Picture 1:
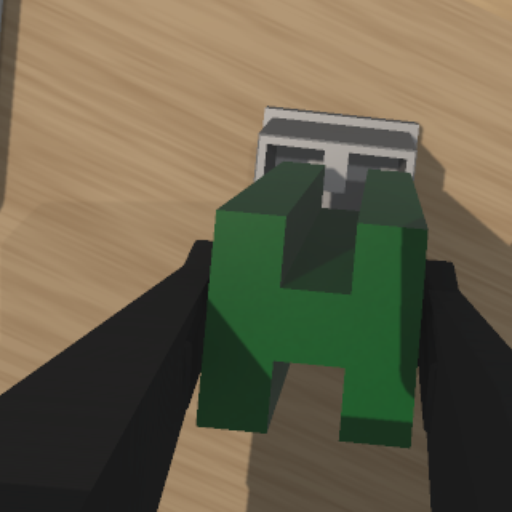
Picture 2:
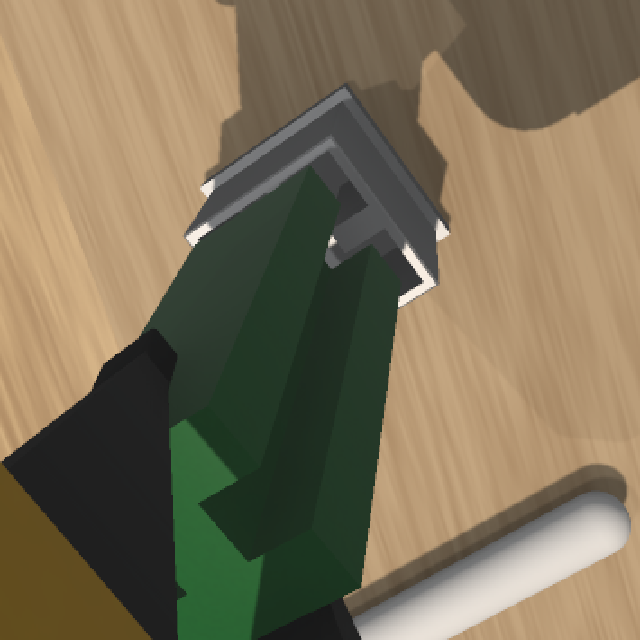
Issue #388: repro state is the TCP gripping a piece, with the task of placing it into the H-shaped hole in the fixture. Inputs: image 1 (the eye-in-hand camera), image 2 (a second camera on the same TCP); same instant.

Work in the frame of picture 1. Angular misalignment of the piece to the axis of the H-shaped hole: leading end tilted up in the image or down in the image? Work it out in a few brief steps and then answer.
Leading end at [341, 231]
50 mm back along its center line: [325, 285]
If it were straight, that would be at [333, 313]
The difference has a component of 27.7 px up in the image
At about 6.9 px/mm, that's 27.7 / 6.9 = 4.0 mm
Its rear end leans asin(4.0 / 50) = 5° that way, so its leading end points down in the image
Answer: Down
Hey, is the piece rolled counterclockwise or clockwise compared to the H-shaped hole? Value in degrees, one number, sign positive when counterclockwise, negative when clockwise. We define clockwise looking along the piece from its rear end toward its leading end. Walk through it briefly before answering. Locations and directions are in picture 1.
Across its leading end, its midline runs from [277, 225] to [405, 237]
Matched to the H-shaped hole, that would run from [277, 223] to [405, 238]
So it's rolled about 1° counterclockwise
Answer: +1
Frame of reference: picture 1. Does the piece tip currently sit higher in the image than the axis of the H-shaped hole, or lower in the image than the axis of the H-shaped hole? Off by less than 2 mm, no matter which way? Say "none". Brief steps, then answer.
Leading end at [341, 231], H-shaped hole at [329, 221]
Gap along the axis ≈ 7.3 mm
Pushed straight in, it lands at [341, 223]
Its miss has a component of 1.7 px down in the image
Scale that way ≈ 4.83 px/mm
Offset = 1.7 / 4.83 = 0.4 mm
Answer: none
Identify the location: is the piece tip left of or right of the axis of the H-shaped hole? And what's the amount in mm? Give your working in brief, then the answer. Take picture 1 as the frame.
Leading end at [341, 231], H-shaped hole at [329, 221]
Gap along the axis ≈ 7.3 mm
Pushed straight in, it lands at [341, 223]
Its miss has a component of 12.6 px right
Scale that way ≈ 4.85 px/mm
Offset = 12.6 / 4.85 = 2.6 mm
Answer: Right, 2.6 mm
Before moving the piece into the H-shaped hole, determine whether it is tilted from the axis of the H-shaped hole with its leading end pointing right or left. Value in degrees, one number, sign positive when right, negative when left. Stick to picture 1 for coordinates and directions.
+1
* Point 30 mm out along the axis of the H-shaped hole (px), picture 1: [323, 260]
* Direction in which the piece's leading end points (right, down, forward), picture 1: [0.03, 0.06, 1.00]
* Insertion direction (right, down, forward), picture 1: [0.01, -0.02, 1.00]
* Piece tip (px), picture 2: [296, 262]
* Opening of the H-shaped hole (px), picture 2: [309, 260]
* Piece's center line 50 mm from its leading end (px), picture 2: [237, 425]
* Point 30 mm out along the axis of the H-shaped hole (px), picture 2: [290, 329]
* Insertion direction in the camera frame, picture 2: [0.15, -0.27, 0.95]
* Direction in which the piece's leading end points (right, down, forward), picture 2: [0.19, -0.34, 0.92]
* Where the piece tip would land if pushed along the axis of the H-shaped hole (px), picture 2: [301, 248]
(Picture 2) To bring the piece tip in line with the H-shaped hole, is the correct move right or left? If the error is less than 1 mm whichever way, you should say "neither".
Right
